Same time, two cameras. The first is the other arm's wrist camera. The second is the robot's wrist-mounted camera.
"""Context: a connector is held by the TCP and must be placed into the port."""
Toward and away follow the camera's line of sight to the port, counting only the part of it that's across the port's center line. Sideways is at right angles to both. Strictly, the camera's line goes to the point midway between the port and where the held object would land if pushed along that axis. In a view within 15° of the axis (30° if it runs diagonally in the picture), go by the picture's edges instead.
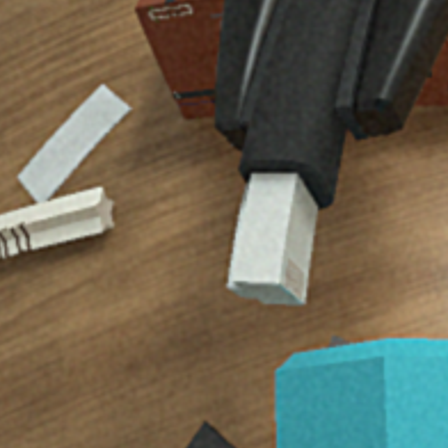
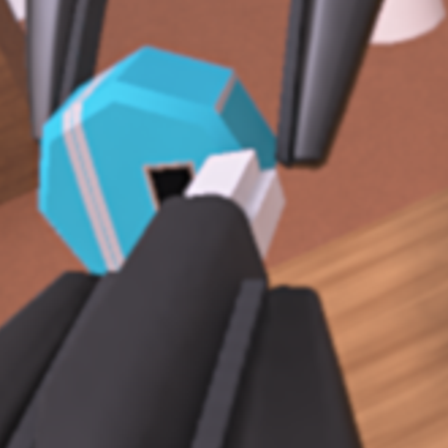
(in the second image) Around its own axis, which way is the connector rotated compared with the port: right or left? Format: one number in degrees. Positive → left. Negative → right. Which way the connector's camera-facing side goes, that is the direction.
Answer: 5.5
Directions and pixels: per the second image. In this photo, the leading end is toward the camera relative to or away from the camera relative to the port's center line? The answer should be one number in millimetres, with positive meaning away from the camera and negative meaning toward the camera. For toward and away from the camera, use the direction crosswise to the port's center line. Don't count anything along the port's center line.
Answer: -12.2
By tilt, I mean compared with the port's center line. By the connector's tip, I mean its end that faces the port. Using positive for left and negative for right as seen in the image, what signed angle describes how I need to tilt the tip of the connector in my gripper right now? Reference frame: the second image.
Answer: 5.1°
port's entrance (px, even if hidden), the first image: [377, 366]
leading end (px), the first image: [270, 295]
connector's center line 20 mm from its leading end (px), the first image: [293, 157]
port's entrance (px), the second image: [177, 201]
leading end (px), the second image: [243, 190]
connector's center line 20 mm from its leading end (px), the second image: [202, 275]
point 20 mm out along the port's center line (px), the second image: [144, 277]
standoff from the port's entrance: 9.2 mm
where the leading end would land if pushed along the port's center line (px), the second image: [252, 159]
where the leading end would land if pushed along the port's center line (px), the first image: [268, 364]
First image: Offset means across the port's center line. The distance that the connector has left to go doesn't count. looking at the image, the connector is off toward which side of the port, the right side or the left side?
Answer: the left side
